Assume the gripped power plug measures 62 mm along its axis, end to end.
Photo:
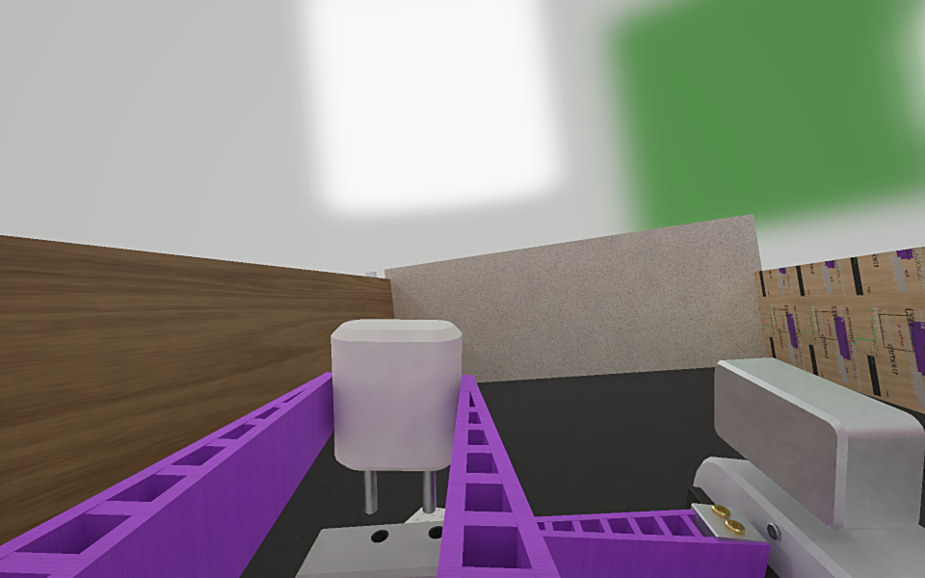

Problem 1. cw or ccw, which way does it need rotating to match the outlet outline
cw
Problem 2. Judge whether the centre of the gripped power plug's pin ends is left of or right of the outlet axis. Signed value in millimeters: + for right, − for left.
-1.6
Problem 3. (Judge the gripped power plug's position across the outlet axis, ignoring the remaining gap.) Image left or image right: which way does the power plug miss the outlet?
Image left
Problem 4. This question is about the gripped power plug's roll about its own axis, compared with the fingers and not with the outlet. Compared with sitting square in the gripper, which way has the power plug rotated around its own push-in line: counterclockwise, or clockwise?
It has rotated counterclockwise, by 2 degrees.
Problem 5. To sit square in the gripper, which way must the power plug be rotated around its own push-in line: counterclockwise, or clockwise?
It must be rotated clockwise, by 2 degrees.
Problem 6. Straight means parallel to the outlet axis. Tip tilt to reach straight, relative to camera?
2° toward the camera.
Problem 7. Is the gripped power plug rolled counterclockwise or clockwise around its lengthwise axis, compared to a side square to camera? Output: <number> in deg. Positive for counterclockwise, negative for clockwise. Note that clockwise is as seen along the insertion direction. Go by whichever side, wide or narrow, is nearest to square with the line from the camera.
-9
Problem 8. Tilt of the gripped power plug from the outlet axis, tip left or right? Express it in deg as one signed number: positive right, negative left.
-6
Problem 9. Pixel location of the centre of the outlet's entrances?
[408, 534]
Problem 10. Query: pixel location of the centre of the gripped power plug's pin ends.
[399, 510]
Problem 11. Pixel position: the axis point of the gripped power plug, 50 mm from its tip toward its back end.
[398, 361]
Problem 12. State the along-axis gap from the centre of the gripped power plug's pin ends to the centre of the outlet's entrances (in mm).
8.8 mm
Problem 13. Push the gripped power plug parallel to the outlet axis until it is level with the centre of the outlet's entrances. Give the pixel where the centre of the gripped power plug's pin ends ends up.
[403, 535]
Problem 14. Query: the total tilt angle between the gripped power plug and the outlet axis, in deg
7 degrees
